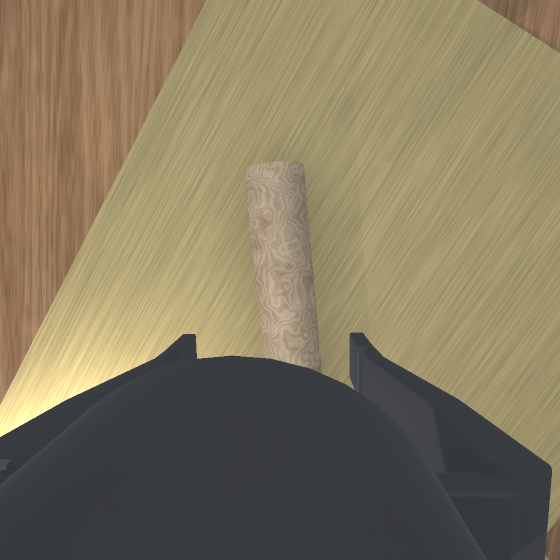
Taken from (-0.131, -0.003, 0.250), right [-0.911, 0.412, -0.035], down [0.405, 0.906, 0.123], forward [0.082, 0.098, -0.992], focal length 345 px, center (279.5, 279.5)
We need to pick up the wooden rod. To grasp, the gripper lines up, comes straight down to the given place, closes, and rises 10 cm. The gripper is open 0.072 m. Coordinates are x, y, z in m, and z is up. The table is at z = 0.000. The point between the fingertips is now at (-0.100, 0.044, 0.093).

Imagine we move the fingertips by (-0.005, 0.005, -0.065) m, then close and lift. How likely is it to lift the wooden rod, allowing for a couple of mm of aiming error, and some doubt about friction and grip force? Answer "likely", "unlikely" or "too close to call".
too close to call

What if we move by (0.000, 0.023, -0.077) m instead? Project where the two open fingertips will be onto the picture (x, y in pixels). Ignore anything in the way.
(241, 348) and (344, 347)

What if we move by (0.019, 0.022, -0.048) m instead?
(207, 372) and (322, 372)
